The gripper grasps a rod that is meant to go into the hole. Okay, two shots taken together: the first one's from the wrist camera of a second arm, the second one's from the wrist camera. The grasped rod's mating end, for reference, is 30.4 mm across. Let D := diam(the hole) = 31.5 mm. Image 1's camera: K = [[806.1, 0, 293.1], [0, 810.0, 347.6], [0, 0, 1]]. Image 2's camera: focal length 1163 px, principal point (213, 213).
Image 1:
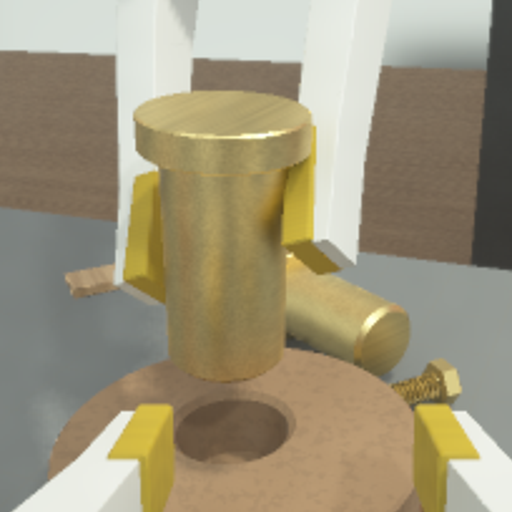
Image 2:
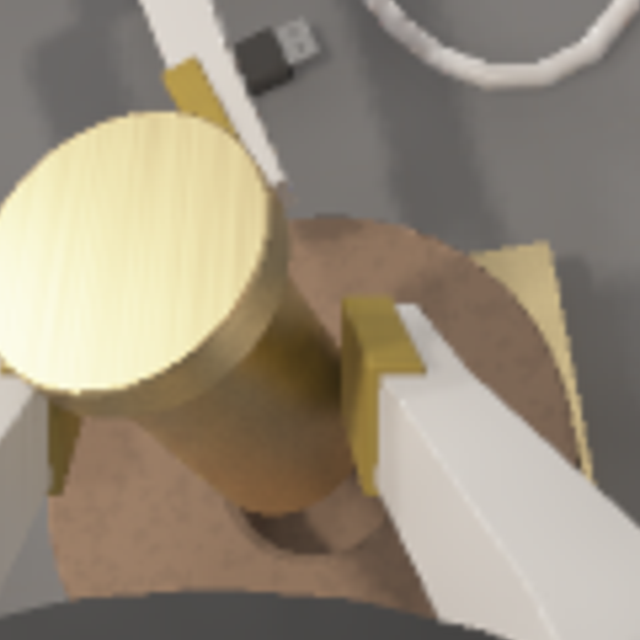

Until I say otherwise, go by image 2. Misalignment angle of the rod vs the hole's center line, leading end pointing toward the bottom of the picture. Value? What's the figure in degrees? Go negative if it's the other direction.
0
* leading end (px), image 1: (226, 355)
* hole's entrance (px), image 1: (231, 424)
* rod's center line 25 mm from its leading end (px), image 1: (225, 269)
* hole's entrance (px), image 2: (313, 465)
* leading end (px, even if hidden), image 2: (284, 427)
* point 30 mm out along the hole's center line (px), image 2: (267, 400)
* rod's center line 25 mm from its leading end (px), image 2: (230, 367)
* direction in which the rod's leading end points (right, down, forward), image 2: [0.38, 0.50, 0.78]
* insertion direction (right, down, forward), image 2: [0.31, 0.52, 0.79]
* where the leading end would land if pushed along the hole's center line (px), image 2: (315, 471)
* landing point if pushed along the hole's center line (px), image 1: (232, 422)

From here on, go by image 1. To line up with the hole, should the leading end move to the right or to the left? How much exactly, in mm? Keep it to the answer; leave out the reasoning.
0.2 mm left
